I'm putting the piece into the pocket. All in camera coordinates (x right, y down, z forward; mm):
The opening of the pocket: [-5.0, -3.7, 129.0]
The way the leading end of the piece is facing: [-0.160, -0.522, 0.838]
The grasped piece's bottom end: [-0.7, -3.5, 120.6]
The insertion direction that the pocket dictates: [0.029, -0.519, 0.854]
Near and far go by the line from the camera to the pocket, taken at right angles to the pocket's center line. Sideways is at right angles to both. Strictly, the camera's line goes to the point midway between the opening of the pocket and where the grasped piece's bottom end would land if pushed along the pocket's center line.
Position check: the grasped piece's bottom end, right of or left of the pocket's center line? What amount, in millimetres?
right, 4.1 mm
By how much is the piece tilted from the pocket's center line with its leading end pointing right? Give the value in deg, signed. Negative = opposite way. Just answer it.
-11
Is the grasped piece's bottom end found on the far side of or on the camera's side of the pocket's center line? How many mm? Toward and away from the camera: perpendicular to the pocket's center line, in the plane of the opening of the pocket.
camera's side, 4.7 mm
